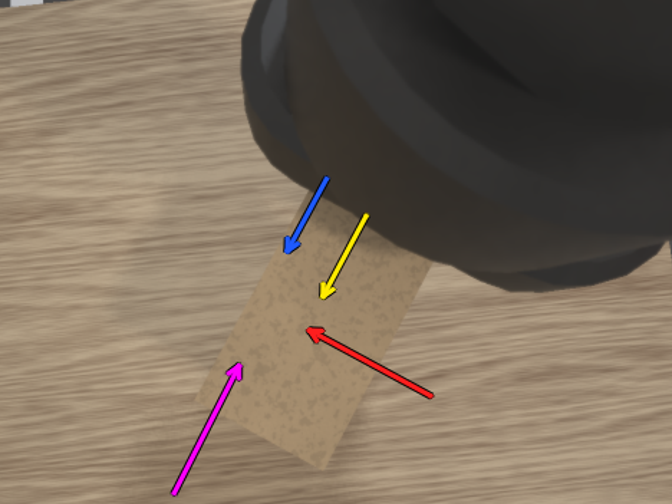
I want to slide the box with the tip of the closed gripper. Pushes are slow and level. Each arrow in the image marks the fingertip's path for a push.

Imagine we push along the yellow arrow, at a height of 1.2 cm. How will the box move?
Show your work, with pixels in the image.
The push goes from (366, 215) to (322, 296).
In the image, it goes mostly down.
The center of mass is at (307, 327). Projected to the push's height, it's at (302, 327).
The push's line passes through the center of mass.
Pushing down, through the center of mass, slides it with almost no turn.
Answer: It slides along with almost no turn.
